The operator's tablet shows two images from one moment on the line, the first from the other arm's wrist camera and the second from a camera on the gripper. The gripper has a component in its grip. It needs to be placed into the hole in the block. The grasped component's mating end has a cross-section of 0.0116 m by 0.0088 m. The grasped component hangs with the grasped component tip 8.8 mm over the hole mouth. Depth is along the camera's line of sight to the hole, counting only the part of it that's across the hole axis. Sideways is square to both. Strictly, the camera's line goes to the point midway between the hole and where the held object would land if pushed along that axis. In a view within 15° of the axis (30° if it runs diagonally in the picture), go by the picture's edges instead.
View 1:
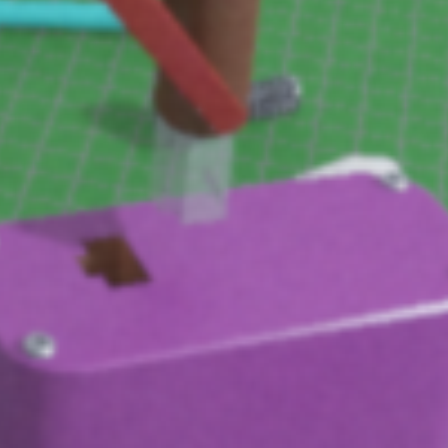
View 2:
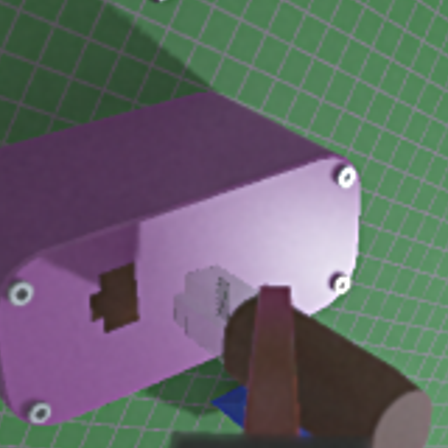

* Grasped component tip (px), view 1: (189, 202)
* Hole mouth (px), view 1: (116, 261)
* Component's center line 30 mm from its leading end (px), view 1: (208, 21)
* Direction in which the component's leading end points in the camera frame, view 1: [-0.06, 0.89, 0.45]
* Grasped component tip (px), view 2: (200, 299)
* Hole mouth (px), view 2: (119, 298)
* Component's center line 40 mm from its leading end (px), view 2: (359, 407)
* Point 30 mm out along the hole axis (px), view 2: (221, 385)
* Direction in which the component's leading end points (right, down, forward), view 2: [-0.63, -0.27, 0.73]
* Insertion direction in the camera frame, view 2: [-0.63, -0.33, 0.70]
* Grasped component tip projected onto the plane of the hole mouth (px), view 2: (172, 277)
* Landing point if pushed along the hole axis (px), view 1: (183, 250)
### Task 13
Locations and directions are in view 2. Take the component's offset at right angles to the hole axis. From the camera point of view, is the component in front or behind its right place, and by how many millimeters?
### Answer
Behind, 6.5 mm
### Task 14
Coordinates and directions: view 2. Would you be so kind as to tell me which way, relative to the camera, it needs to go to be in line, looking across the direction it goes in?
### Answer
Toward the camera
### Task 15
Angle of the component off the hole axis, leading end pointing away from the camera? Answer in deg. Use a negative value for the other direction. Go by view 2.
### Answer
3
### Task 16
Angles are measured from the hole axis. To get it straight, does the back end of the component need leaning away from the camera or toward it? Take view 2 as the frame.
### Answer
Away from the camera
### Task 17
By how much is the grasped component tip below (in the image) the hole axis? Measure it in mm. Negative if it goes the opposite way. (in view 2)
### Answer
-8.6
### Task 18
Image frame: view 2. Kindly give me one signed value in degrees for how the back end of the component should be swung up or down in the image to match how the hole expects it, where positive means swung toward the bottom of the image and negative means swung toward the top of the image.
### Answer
+2°
